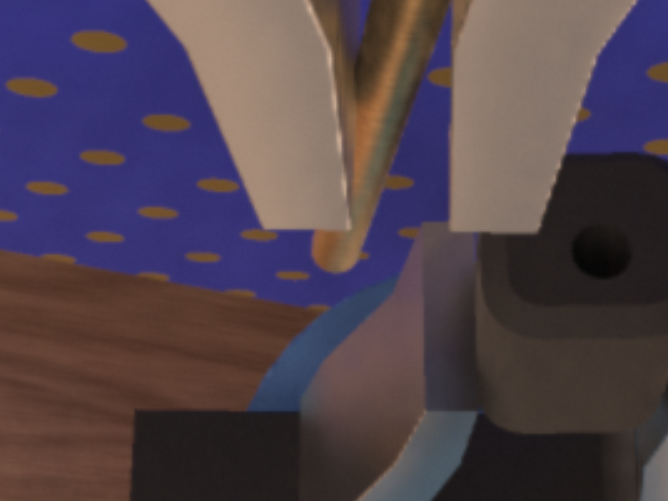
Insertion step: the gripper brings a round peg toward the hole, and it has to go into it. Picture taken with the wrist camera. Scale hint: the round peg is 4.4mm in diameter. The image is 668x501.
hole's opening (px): [601, 251]
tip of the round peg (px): [335, 249]
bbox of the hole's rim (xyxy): [571, 224, 631, 278]
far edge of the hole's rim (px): [602, 223]
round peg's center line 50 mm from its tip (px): [405, 18]
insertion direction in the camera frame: [-0.02, 0.33, 0.94]
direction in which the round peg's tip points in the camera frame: [-0.16, 0.16, 0.97]
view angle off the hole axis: 26.1°
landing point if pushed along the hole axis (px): [337, 261]

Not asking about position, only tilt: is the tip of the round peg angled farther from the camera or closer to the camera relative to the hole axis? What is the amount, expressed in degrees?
farther, 9.4°

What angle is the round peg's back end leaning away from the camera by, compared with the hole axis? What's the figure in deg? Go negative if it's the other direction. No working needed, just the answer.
-9.4

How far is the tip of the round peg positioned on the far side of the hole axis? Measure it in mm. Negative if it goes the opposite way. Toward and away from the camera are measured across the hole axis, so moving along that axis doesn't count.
-2.4

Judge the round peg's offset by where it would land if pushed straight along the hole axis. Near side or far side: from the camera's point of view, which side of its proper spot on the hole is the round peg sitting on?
Near side

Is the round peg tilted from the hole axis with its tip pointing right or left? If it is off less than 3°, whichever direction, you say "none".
left

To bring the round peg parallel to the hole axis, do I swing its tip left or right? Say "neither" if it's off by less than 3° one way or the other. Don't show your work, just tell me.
right
